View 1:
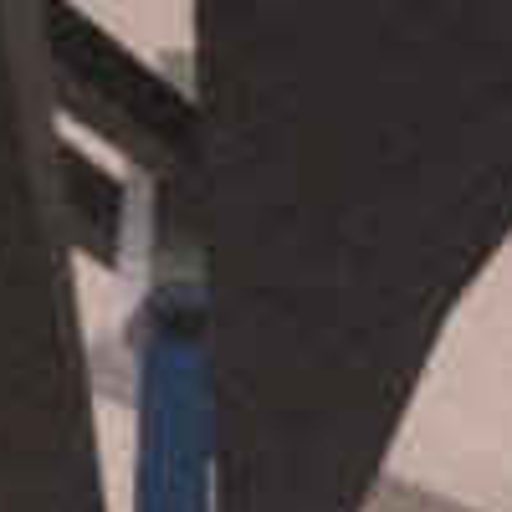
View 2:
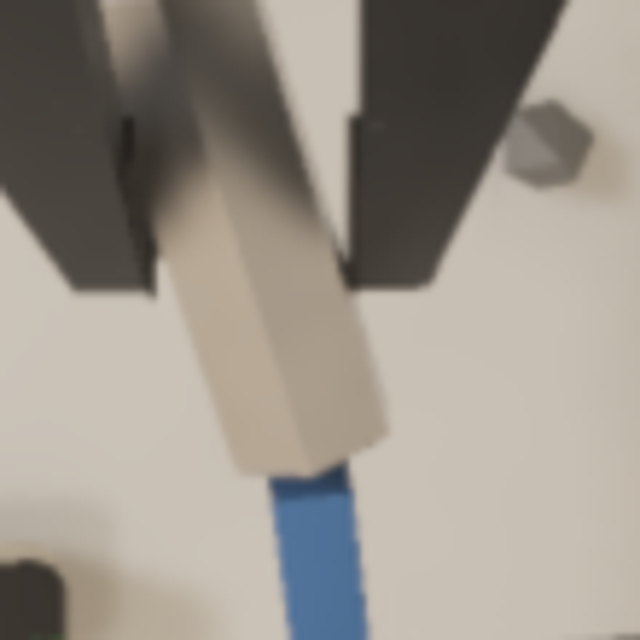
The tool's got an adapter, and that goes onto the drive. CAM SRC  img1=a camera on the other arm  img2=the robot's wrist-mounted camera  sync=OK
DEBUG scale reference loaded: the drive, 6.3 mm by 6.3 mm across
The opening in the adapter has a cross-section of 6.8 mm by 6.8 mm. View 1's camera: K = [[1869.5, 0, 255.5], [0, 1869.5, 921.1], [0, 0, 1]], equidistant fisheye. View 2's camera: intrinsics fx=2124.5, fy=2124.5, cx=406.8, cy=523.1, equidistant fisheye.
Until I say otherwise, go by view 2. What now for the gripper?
Tilt the adapter's tail end 10° right, pivoting on its leading end. Twist it 5° counterclockwise, as seen from its tail end. Shift the adapter 0.07 cm left and 0.13 cm toward the camera. Then push it straight on.
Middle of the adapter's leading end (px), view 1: [190, 335]
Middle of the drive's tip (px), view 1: [174, 364]
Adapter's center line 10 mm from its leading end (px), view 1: [192, 265]
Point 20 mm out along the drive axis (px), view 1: [178, 198]
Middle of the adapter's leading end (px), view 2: [313, 438]
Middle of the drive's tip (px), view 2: [309, 479]
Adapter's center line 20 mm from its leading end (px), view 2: [237, 201]
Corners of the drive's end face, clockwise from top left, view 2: [266, 466], [346, 455], [354, 492], [270, 503]
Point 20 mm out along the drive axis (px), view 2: [280, 234]
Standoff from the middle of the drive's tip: 0.27 cm
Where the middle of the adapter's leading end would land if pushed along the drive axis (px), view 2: [317, 470]
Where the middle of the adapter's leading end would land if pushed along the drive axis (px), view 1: [189, 359]
